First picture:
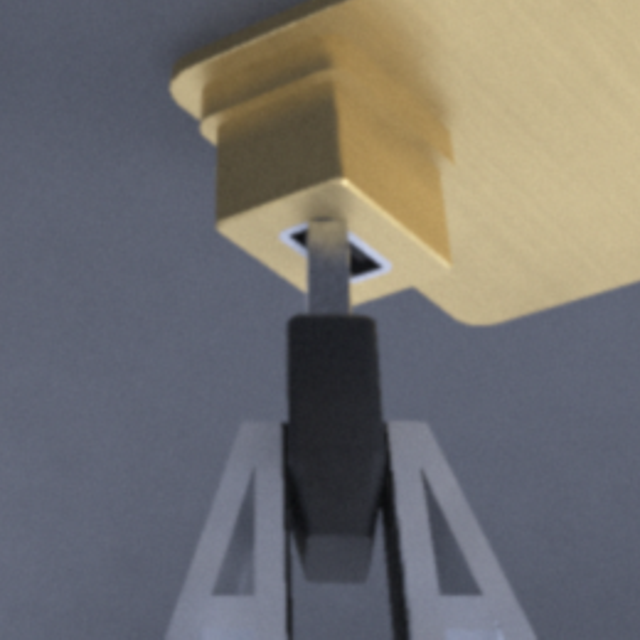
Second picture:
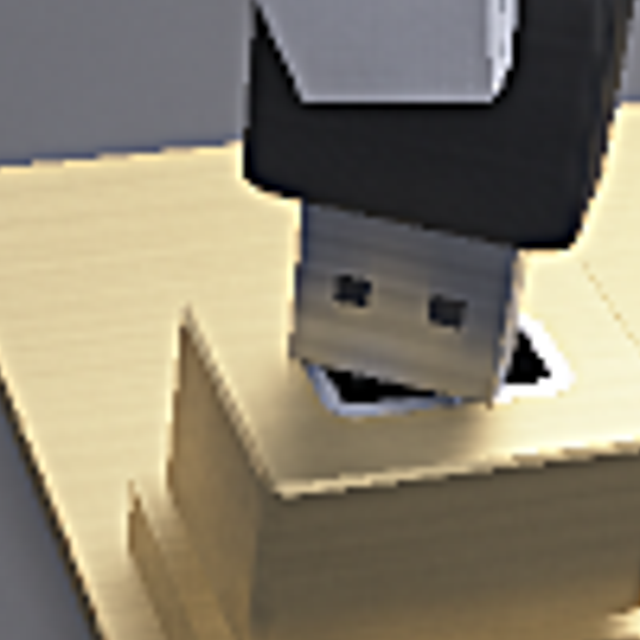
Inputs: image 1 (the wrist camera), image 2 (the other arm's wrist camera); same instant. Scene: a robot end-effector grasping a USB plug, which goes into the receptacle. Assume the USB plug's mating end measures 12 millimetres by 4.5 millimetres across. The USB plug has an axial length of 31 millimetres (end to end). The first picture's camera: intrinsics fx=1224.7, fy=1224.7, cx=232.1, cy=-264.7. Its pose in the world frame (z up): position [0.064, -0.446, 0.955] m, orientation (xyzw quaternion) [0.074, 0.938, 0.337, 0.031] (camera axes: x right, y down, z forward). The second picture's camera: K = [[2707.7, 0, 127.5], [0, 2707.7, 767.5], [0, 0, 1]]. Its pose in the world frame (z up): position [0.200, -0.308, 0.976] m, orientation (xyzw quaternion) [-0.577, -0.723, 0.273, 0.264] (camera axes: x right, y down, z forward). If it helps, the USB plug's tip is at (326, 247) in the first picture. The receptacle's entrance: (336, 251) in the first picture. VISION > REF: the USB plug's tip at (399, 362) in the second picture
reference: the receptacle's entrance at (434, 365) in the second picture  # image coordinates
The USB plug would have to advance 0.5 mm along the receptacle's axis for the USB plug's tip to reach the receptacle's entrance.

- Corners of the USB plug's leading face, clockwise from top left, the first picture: (307, 218), (347, 219), (344, 275), (306, 274)
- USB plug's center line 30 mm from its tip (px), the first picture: (336, 544)
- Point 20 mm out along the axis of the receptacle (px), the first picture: (347, 437)
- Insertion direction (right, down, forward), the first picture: [0.01, -0.64, 0.77]
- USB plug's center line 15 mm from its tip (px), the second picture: (428, 132)
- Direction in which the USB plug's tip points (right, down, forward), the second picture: [-0.03, 0.70, 0.72]
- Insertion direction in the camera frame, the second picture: [-0.07, 0.70, 0.71]
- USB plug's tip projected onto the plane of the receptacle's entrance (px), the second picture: (397, 369)
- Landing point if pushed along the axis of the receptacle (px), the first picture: (326, 243)
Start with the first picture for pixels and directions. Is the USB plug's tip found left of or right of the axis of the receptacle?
Left
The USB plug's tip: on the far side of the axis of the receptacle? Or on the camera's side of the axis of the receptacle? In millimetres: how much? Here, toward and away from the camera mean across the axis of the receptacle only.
Camera's side, 1.9 mm
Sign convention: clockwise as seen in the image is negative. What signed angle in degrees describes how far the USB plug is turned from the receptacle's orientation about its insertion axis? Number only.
-34
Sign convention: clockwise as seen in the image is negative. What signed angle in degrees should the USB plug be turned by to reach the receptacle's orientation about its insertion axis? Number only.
34
